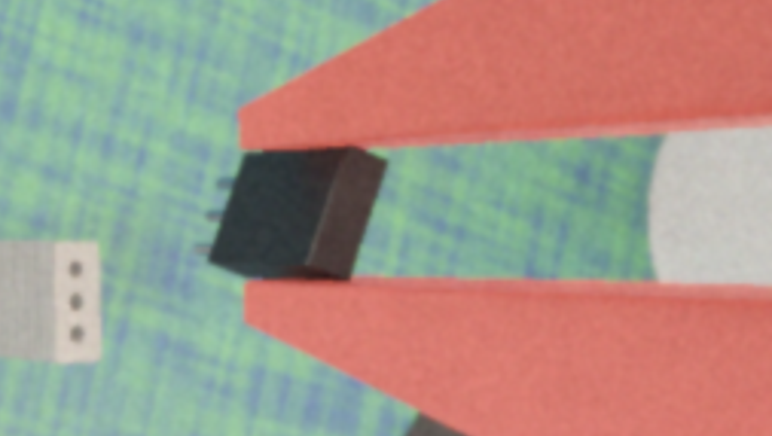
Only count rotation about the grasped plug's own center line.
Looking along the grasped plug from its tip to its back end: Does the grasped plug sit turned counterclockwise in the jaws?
Yes
